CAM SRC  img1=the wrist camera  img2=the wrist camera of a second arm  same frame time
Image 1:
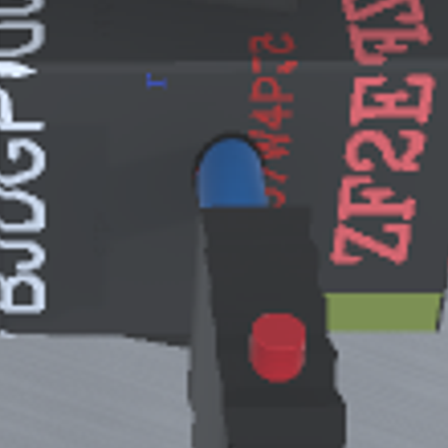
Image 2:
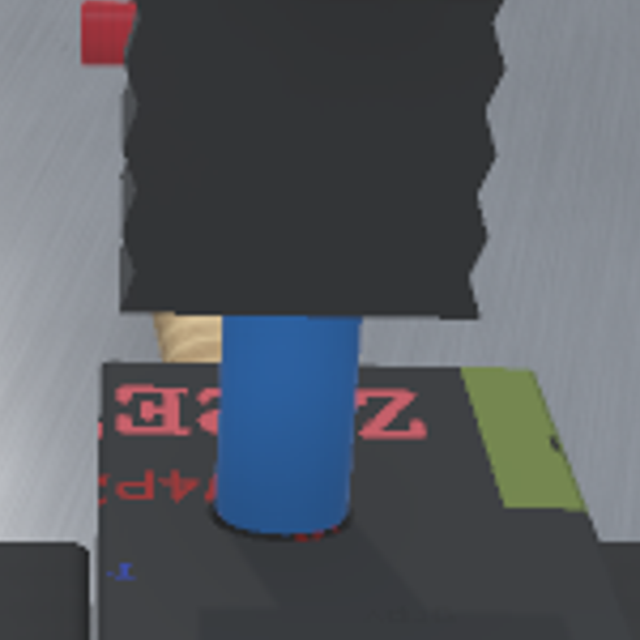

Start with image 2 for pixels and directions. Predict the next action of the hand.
It's lined up and straight, so guide it straight in.
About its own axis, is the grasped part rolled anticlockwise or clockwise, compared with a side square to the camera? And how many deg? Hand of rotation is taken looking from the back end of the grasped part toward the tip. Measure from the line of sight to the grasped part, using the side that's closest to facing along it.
6° anticlockwise
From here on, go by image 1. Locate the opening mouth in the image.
(228, 174)
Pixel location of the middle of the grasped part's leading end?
(229, 175)
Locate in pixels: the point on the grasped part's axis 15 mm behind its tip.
(246, 307)
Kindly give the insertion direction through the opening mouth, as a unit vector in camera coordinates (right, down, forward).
[-0.01, -0.64, 0.77]
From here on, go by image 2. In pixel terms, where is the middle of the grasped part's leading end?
(281, 511)
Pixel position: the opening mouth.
(281, 513)
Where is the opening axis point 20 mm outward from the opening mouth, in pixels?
(298, 202)
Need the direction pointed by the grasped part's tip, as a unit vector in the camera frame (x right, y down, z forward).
[-0.01, 0.91, 0.40]
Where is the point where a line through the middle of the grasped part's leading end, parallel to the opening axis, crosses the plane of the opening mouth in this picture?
(281, 513)
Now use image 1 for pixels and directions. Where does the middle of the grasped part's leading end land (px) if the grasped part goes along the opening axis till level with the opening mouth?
(228, 174)
